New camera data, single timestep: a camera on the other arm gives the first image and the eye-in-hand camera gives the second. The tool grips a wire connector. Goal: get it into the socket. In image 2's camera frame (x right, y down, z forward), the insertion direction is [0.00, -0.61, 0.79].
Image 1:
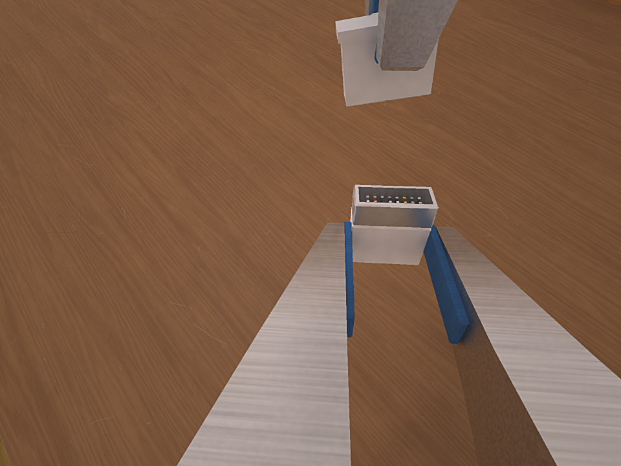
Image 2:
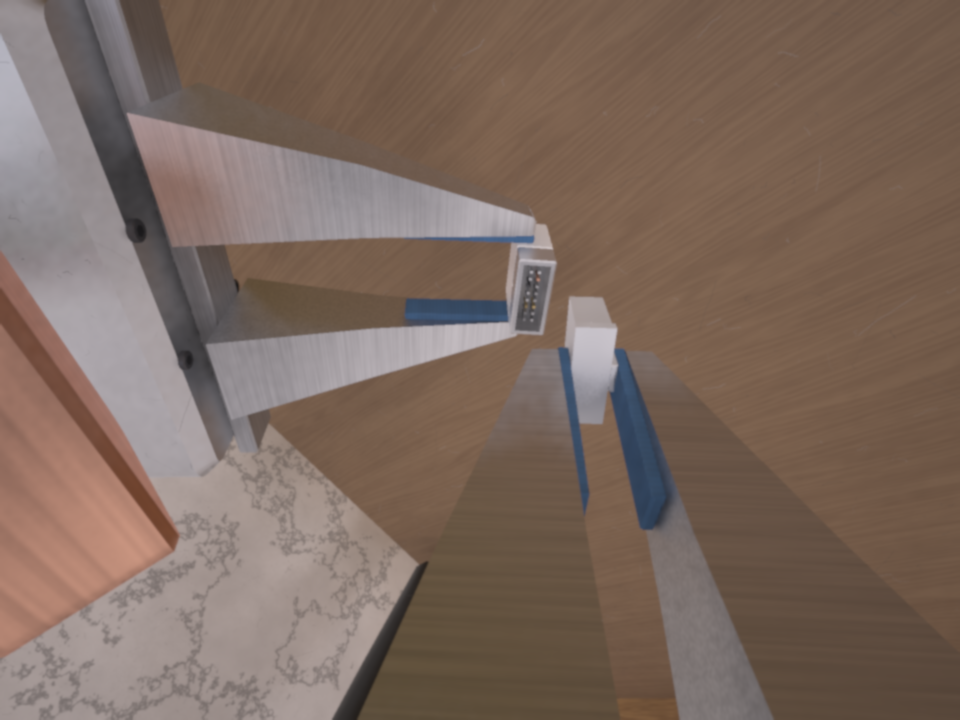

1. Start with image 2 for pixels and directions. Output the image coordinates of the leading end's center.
(581, 338)
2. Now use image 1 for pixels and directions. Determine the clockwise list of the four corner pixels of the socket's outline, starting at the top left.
(358, 186), (428, 188), (433, 204), (359, 201)
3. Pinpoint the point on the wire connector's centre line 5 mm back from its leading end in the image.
(386, 72)
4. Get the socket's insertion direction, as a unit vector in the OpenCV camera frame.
[0.02, 0.71, 0.70]
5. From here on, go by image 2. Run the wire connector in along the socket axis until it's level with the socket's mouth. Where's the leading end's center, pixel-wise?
(565, 283)
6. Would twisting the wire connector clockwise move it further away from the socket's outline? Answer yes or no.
No
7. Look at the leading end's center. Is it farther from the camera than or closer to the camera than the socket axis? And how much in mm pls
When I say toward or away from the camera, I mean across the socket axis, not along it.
closer, 2.3 mm
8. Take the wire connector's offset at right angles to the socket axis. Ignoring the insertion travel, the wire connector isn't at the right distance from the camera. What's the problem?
It's too close to the camera.
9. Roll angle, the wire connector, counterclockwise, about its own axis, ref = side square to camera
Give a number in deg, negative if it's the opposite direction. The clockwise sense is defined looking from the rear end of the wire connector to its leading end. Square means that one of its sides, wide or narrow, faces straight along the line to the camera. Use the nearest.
-16.5
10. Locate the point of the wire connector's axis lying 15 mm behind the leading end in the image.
(589, 376)
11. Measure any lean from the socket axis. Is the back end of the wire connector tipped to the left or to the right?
left
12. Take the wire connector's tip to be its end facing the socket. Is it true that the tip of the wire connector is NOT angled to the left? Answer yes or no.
yes
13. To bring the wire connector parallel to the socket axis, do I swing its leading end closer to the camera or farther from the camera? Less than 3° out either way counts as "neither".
closer
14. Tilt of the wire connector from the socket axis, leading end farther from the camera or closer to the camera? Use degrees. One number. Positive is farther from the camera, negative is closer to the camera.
8.3
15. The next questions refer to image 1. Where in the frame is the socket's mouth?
(394, 195)
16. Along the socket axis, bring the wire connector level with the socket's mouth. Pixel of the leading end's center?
(373, 178)
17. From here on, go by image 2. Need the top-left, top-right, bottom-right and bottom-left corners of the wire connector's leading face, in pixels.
(569, 296), (602, 296), (591, 377), (561, 376)
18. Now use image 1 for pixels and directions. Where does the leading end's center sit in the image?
(385, 94)
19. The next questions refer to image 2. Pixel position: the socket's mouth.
(532, 300)
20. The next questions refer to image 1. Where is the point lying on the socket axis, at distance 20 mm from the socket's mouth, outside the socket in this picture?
(409, 124)
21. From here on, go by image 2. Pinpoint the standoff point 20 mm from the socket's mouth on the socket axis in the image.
(539, 346)
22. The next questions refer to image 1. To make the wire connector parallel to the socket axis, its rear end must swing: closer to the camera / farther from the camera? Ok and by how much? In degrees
farther, 6.2°
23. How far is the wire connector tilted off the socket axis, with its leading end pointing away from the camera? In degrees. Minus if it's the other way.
6.2
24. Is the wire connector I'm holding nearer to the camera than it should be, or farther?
It's farther than it should be.
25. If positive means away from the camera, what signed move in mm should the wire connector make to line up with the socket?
-6.4 mm
